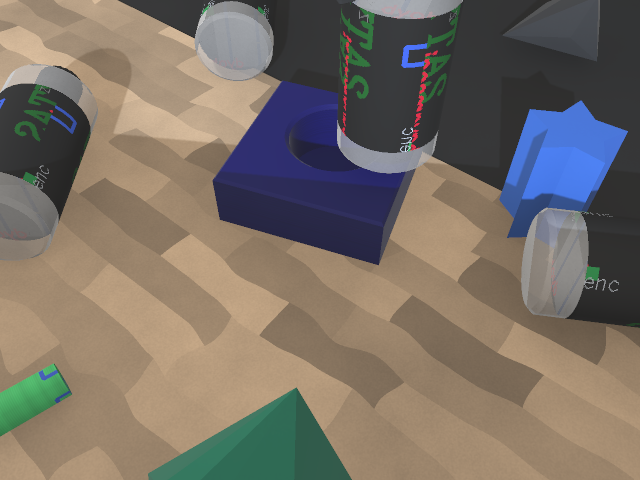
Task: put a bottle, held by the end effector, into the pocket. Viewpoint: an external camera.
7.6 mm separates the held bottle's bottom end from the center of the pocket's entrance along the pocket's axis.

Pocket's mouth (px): (336, 135)
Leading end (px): (385, 143)
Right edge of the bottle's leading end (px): (429, 145)
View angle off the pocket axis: 50.3°
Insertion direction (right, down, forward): [-0.02, 0.64, 0.77]
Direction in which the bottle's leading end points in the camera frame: [-0.02, 0.64, 0.77]
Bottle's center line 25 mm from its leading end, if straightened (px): (391, 91)
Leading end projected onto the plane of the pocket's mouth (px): (384, 157)
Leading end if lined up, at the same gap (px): (336, 121)
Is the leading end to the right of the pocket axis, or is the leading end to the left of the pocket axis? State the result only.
Right
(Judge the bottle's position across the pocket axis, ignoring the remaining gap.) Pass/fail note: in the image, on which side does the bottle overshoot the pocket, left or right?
Right
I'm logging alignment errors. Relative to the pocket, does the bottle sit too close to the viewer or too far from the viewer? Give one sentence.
It sits too close to the viewer.
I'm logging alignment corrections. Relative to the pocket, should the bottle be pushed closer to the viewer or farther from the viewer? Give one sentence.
It should be pushed farther from the viewer.
